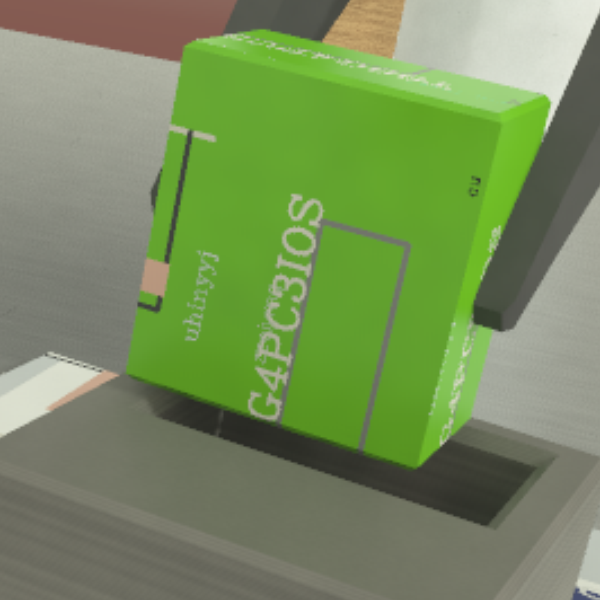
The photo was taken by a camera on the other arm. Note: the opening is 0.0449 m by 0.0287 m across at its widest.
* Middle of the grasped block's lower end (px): [298, 401]
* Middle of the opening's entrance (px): [347, 431]
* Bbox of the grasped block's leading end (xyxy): [133, 342, 460, 470]
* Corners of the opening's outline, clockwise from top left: [147, 408], [234, 358], [541, 453], [484, 519]
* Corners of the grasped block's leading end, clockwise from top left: [133, 379], [201, 342], [460, 424], [410, 470]
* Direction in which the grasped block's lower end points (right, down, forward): [-0.16, 0.92, 0.35]
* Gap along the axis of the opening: 1.2 mm
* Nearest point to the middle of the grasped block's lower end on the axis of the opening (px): [349, 422]
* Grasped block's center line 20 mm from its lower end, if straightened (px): [328, 258]
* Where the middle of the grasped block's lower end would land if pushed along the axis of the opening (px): [296, 410]
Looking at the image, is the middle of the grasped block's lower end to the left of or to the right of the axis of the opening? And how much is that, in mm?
Left, 7.1 mm
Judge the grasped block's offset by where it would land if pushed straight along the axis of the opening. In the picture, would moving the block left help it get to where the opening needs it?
No
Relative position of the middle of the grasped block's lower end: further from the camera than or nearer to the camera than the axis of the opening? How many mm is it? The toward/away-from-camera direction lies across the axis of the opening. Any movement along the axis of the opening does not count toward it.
Further, 3.8 mm
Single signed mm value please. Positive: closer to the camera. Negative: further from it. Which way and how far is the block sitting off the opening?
-3.8
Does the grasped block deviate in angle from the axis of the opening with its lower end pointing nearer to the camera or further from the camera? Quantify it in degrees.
0°
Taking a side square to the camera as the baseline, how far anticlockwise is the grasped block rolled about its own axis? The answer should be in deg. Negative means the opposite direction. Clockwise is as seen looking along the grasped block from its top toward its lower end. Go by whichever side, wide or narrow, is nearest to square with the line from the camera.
-17
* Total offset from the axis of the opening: 8.1 mm
